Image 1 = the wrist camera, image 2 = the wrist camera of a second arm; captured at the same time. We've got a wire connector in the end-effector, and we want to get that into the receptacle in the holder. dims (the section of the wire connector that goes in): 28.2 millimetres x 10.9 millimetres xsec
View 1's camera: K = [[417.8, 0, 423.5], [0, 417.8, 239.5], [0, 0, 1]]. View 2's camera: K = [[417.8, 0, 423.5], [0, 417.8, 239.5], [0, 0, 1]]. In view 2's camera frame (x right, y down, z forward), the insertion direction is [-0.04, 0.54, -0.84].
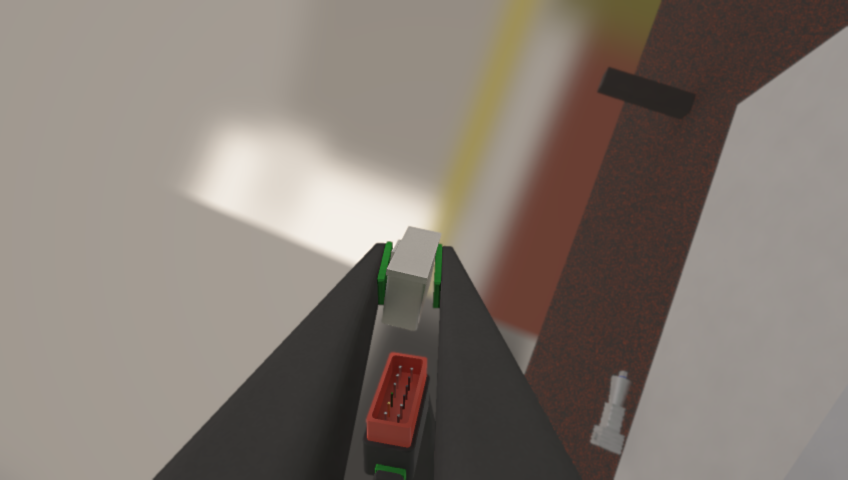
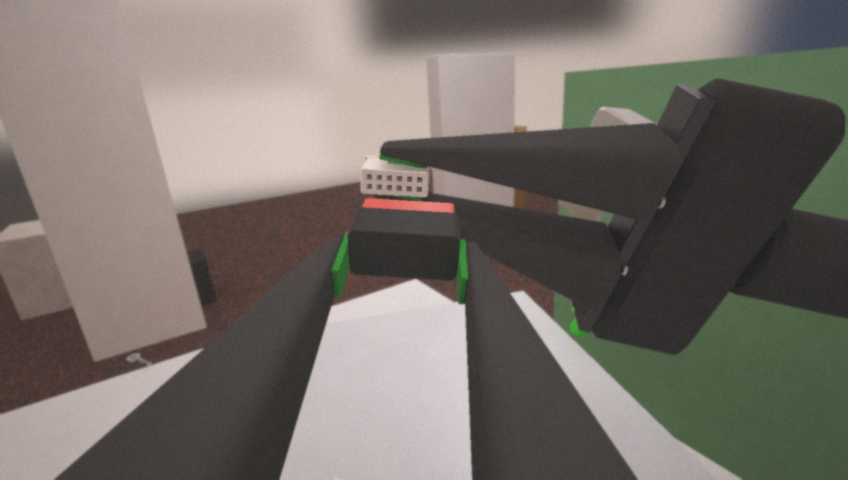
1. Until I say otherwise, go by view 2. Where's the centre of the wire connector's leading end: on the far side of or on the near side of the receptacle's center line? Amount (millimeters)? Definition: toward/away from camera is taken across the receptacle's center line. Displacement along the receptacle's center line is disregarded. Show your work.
View 2: leading end at (394, 183), receptacle at (409, 218)
View 1: leading end at (407, 301), receptacle at (399, 386)
Let g be the gap along the axis, d the offset away from view 2's camera, and s the offset to the right in view 2
s ≈ -8.2 mm
In view 2 it looks 13.6 mm out along the axis: 0.5 g - 0.86 d - 0.05 s = 13.6
In view 1 it looks 26.1 mm out along the axis: 0.7 g - 0.04 d - 0.72 s = 26.1
Solving: g = 28.9 mm, d = 1.5 mm
Final answer: 1.5 mm to the far side
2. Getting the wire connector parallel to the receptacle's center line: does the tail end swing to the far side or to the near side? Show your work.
Leading end at (394, 183)
10 mm back along its center line: (396, 175)
If it were straight, that would be at (396, 173)
The difference has a component of 2.5 px to the far side
At about 2.09 px/mm, that's 2.5 / 2.09 = 1.2 mm
Its tail end leans asin(1.2 / 10) = 7° that way, so its leading end points to the near side
Final answer: Near side
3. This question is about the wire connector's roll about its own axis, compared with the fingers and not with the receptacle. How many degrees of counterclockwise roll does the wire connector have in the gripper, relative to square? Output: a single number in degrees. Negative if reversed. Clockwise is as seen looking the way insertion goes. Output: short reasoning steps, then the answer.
Across its leading end, its midline runs from (360, 181) to (427, 185)
Square in the fingers, that would run from (360, 177) to (427, 188)
So it's rolled about 7° clockwise
Final answer: -7
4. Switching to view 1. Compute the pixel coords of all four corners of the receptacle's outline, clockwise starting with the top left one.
(392, 354), (423, 359), (407, 424), (370, 418)
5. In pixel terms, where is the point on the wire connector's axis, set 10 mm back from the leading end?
(412, 275)
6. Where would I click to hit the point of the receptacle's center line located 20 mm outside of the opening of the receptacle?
(400, 339)
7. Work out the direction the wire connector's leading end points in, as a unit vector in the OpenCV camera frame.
[-0.16, 0.88, 0.45]
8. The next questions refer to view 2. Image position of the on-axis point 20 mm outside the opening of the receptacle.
(412, 193)
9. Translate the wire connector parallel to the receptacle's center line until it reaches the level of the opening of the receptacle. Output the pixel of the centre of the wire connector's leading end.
(385, 217)
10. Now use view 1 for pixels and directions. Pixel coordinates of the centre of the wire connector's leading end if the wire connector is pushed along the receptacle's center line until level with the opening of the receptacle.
(405, 368)
